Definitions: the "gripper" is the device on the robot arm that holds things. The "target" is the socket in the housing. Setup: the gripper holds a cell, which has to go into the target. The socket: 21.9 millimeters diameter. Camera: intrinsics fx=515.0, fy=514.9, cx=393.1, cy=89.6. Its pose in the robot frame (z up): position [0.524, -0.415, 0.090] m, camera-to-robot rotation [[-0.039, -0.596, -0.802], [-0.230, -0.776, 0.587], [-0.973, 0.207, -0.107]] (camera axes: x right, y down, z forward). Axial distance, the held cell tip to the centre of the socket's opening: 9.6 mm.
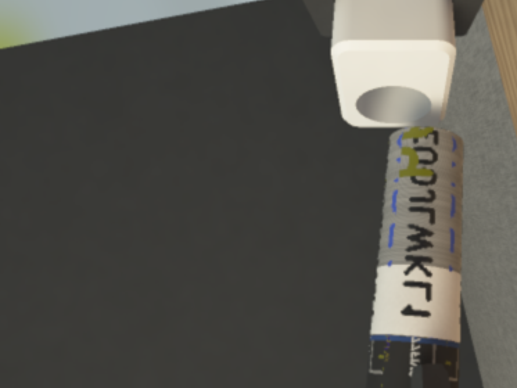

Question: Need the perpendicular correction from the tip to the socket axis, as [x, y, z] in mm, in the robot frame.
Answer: [3.7, 1.8, 9.0]

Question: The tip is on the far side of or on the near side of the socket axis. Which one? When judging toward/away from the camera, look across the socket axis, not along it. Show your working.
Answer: Tip at (426, 141), socket at (393, 105)
Gap along the axis ≈ 9.6 mm
Pushed straight in, it lands at (425, 111)
Its miss has a component of 6.1 px to the far side
Scale that way ≈ 1.69 px/mm
Offset = 6.1 / 1.69 = 3.6 mm
So: far side

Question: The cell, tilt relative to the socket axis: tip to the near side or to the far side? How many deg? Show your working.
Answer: If it were straight, the cell would be seen about 64° from end-on
It's seen about 66° from end-on
Its back end leans 66 - 64 = 2° to the far side, so its tip points to the near side
So: near side, 2°

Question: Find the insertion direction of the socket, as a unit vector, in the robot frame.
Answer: [0.09, 0.97, -0.23]

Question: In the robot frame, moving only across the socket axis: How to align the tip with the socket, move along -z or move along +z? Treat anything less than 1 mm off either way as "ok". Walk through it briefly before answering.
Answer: Move right ≈ -9.2 mm, along [0.00, -0.23, -0.97]
Move to the far side ≈ -3.6 mm, along [-1.00, 0.09, -0.02]
z: -9.2 × -0.97 + -3.6 × -0.02 = 9.0 mm
So: +z

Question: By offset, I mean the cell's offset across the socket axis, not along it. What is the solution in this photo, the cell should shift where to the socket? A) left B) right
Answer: A

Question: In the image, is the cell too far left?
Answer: No

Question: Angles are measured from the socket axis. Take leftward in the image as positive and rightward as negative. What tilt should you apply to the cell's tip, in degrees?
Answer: 5°

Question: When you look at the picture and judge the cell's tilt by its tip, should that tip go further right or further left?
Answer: The tip should go further left.

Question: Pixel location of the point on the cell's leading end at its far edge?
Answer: (425, 155)

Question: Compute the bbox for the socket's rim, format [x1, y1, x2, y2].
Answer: [355, 86, 431, 123]

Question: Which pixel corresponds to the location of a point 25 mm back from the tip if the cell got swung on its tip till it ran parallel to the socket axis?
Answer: (429, 228)

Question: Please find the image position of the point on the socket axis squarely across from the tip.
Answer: (393, 136)
